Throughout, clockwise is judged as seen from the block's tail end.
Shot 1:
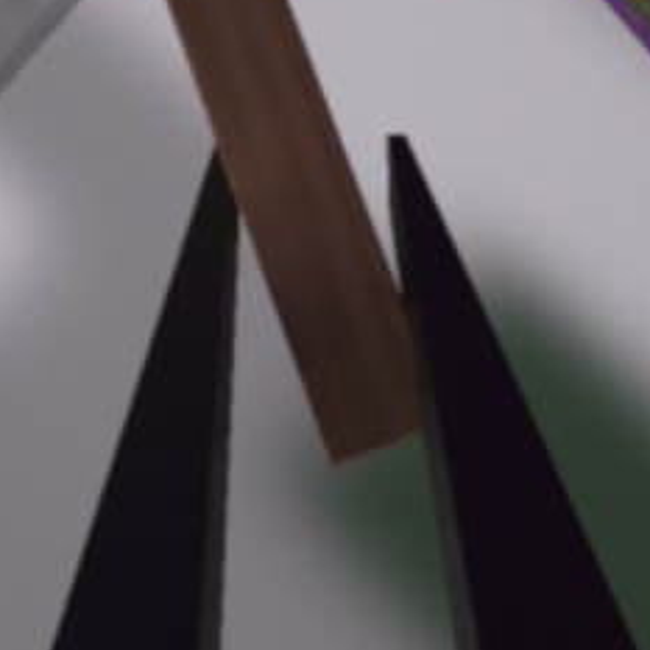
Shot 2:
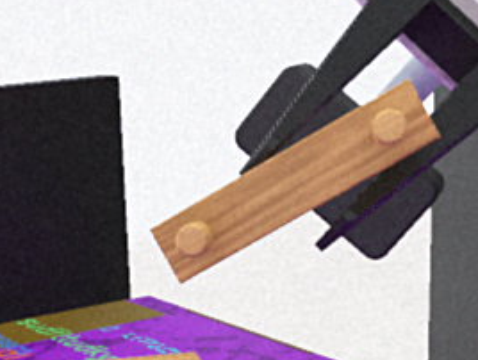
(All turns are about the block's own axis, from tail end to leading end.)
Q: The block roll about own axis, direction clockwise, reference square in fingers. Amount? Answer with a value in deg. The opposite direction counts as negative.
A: -17.3
